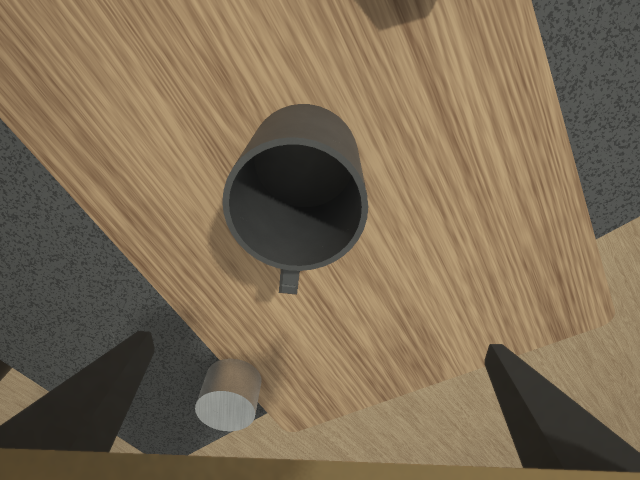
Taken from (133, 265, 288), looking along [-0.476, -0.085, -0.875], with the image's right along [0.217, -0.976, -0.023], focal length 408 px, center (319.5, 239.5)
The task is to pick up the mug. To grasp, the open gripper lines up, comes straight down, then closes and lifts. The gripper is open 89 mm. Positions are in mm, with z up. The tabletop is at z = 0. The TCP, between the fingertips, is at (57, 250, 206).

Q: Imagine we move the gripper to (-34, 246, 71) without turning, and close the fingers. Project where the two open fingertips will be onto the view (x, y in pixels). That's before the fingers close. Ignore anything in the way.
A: (233, 299) and (367, 304)

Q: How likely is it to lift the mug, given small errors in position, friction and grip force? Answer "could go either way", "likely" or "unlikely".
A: unlikely

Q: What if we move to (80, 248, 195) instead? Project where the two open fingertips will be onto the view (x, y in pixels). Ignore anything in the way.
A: (176, 249) and (513, 261)

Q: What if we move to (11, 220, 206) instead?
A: (241, 460) and (513, 471)

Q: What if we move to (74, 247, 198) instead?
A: (174, 274) and (511, 285)

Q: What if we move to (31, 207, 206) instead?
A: (292, 427) and (583, 438)

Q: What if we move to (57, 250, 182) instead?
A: (181, 287) and (461, 297)

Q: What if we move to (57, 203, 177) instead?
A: (326, 305) and (589, 315)
